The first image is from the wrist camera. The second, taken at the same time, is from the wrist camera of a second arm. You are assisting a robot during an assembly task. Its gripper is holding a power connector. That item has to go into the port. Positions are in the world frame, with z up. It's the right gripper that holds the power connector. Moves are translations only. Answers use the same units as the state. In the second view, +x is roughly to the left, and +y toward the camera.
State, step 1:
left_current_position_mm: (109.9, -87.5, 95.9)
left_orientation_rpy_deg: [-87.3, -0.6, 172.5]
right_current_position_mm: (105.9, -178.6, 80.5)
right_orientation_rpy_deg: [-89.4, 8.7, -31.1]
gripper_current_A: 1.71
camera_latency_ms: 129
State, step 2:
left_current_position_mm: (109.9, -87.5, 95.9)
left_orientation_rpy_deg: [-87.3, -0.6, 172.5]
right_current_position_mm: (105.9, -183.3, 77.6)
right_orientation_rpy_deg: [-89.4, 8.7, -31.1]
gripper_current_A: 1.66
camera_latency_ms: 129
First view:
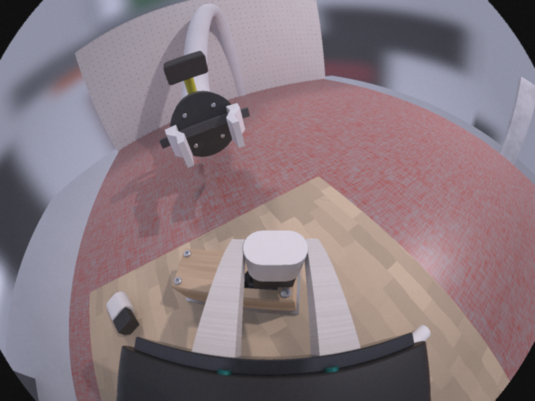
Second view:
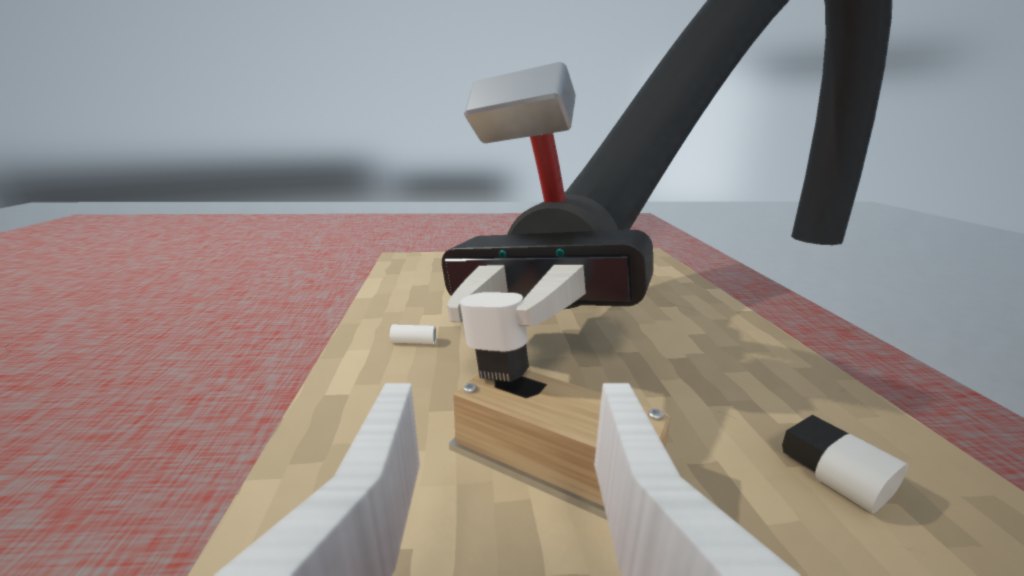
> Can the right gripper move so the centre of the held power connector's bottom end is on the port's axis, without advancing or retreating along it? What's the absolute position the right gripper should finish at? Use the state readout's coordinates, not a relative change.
(98.7, -177.8, 77.6)
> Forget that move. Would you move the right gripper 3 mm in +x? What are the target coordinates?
(108.9, -183.3, 77.6)
